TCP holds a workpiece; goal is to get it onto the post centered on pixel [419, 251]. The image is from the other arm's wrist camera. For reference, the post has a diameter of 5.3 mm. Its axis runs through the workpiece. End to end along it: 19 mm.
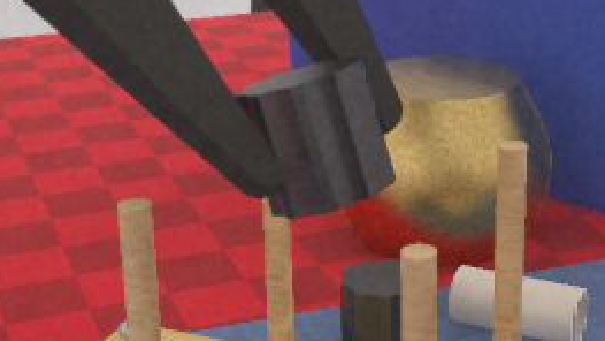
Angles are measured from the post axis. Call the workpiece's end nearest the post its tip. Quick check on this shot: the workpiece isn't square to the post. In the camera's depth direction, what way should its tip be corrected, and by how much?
Away from the camera, 8°

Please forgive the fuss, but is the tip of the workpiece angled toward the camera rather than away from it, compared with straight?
Yes

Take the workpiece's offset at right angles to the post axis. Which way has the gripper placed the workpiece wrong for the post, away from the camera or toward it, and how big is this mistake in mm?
Away from the camera, 14 mm.

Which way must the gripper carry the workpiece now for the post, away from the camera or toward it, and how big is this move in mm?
Toward the camera, 14 mm.

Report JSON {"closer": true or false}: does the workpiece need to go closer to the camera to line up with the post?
{"closer": true}

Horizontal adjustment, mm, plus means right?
13 mm

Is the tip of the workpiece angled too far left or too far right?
Too far right
